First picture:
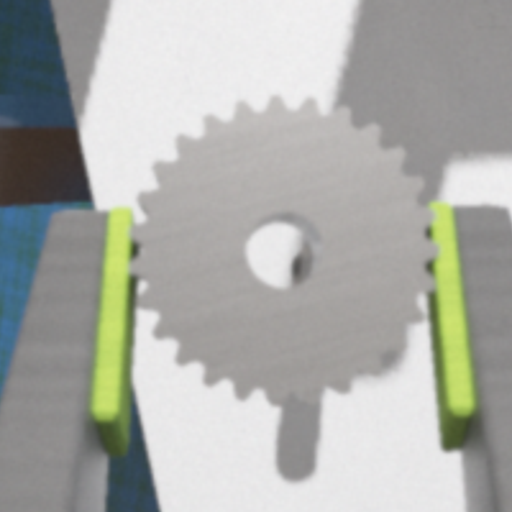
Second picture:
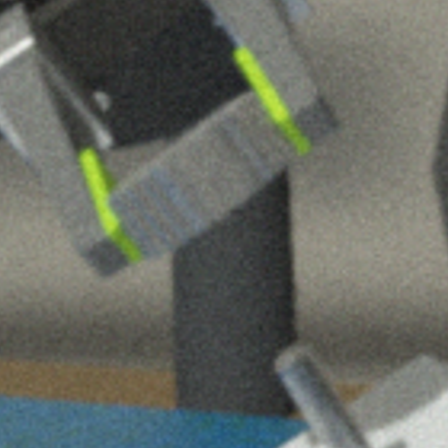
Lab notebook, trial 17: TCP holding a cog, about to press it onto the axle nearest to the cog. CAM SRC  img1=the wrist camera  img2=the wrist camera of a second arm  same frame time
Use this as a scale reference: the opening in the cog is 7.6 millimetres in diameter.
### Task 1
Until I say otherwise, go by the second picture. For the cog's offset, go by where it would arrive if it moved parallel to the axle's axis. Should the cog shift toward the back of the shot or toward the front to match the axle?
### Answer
Toward the back
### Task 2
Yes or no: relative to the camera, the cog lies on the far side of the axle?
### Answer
No
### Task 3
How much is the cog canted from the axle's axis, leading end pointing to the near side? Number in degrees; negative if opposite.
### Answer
-1
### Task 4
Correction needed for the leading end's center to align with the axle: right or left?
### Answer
left
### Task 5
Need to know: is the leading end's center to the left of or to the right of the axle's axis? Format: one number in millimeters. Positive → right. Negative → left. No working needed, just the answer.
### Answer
4.1
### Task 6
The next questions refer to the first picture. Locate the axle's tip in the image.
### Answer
(315, 270)
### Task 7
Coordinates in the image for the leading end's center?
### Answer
(278, 258)
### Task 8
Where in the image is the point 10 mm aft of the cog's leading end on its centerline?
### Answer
(283, 251)
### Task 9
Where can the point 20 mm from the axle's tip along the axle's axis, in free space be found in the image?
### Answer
(316, 264)
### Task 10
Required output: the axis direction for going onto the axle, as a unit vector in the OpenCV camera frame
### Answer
[0.02, 0.03, 1.00]
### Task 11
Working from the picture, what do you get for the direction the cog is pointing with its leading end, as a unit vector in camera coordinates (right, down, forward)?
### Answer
[-0.05, 0.06, 1.00]
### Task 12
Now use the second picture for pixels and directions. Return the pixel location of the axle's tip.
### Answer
(288, 351)
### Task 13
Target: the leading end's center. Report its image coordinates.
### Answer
(222, 204)
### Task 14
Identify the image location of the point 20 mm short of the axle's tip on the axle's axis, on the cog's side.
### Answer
(224, 252)
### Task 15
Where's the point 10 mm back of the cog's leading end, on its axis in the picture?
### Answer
(187, 156)
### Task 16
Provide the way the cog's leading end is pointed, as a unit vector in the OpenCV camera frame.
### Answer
[0.60, 0.80, 0.04]
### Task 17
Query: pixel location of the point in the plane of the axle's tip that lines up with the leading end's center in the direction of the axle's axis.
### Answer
(309, 339)
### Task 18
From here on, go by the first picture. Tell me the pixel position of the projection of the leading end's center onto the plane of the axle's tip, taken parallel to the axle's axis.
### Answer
(284, 267)
